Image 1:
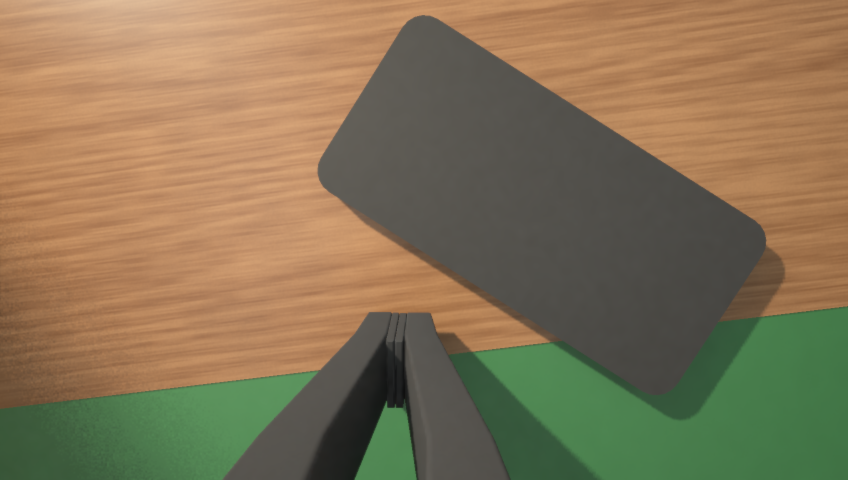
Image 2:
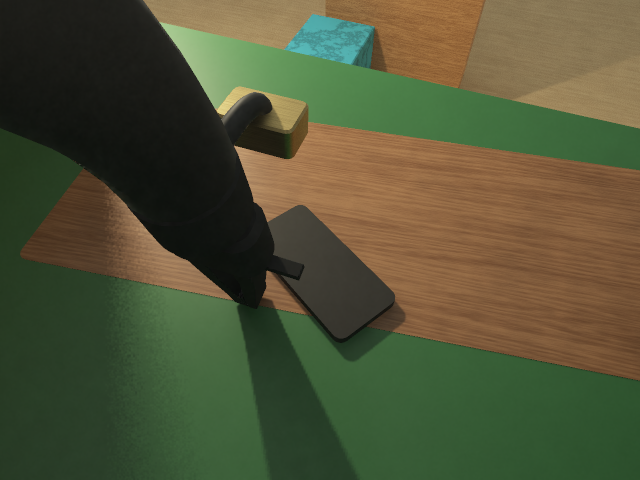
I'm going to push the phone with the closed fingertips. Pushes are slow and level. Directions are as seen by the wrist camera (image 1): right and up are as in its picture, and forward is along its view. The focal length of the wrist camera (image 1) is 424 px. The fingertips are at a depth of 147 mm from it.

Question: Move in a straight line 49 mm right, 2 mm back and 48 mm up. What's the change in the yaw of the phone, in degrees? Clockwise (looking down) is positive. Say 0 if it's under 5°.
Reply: 0

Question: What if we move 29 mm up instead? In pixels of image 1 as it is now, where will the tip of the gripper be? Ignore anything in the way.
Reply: (399, 257)
